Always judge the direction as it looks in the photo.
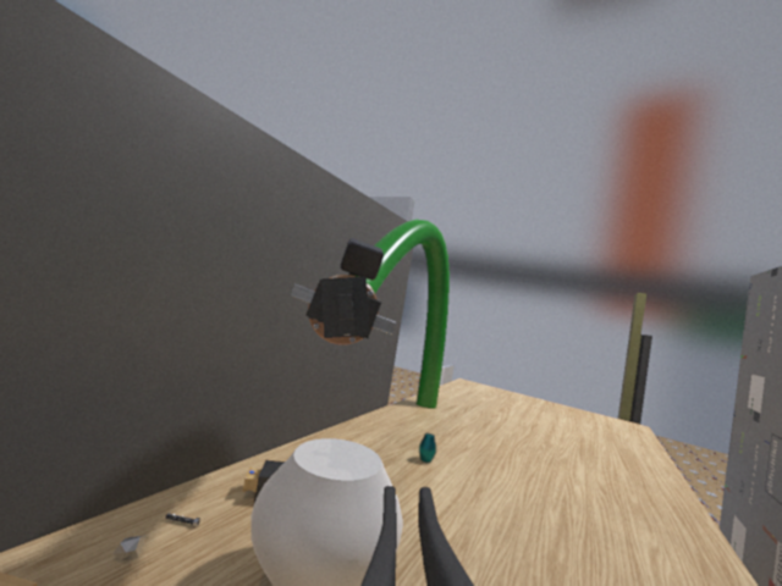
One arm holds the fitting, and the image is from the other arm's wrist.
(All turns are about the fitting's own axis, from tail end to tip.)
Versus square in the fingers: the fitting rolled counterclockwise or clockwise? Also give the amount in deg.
24° counterclockwise
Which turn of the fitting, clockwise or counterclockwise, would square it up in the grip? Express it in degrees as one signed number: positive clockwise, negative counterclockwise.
24
